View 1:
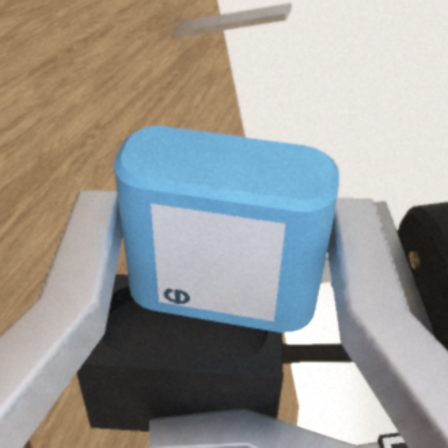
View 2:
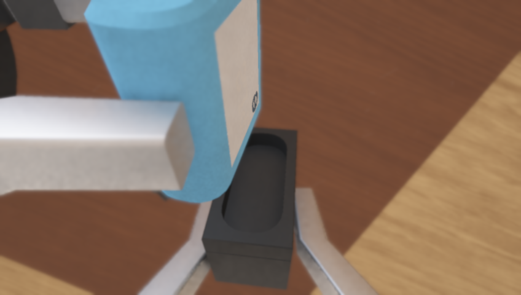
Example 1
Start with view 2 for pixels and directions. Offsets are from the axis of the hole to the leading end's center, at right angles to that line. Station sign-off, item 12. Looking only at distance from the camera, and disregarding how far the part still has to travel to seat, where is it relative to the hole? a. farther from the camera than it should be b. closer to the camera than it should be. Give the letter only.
b

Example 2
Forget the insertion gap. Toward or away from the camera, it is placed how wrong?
Too much toward the camera

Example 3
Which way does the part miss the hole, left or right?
left

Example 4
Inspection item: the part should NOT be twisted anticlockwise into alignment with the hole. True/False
False

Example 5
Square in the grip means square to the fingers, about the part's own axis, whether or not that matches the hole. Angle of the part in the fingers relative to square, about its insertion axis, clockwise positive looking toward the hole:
+9°

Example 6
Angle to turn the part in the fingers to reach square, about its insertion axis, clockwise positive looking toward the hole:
-9°

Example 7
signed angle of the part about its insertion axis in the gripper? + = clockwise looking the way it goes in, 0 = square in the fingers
+9°
